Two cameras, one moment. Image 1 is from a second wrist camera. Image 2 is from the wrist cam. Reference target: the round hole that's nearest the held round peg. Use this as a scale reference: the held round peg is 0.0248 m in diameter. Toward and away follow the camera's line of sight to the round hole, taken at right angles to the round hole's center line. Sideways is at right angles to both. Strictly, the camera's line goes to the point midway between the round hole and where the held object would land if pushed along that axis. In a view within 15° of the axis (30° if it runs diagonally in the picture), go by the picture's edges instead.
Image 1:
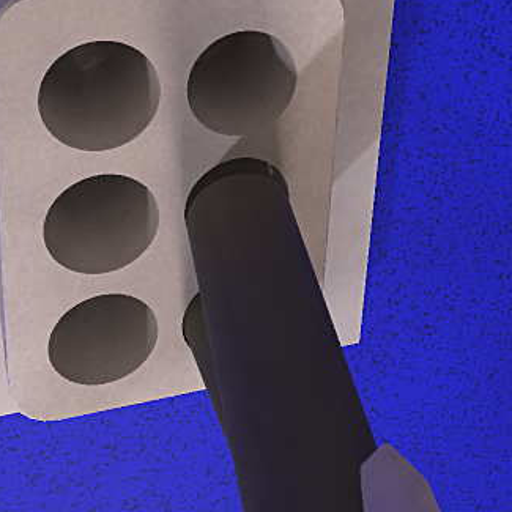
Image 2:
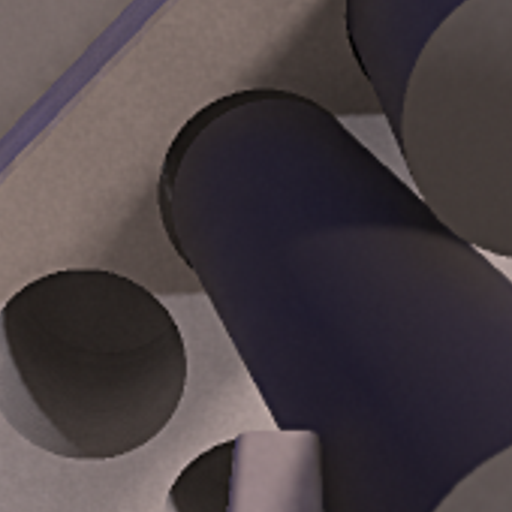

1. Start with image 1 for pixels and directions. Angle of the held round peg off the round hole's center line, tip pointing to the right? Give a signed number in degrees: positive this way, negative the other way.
9
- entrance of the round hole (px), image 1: (237, 206)
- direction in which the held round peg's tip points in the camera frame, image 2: [-0.17, -0.41, 0.90]
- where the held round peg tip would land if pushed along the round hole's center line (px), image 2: (271, 194)
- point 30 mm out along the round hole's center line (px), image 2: (269, 259)

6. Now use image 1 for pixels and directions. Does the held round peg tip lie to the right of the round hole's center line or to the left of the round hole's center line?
left

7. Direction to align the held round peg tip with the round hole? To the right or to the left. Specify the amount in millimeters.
right, 1.0 mm
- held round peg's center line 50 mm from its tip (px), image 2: (366, 323)
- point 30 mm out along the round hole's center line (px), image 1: (278, 277)
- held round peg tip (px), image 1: (238, 217)

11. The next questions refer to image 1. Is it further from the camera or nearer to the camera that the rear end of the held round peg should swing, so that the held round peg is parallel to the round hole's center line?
nearer

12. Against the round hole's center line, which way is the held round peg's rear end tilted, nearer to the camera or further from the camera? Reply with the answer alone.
further
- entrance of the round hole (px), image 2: (262, 194)
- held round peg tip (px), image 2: (272, 201)
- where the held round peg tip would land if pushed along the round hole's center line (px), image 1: (234, 209)
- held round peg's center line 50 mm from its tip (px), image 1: (284, 379)

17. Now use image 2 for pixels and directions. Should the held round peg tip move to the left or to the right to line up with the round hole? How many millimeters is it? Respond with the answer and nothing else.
left, 1.0 mm

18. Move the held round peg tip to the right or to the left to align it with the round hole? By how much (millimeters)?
left, 1.0 mm

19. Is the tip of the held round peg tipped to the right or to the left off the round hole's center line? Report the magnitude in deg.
left, 9 degrees

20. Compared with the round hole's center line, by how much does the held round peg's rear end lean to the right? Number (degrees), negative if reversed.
9
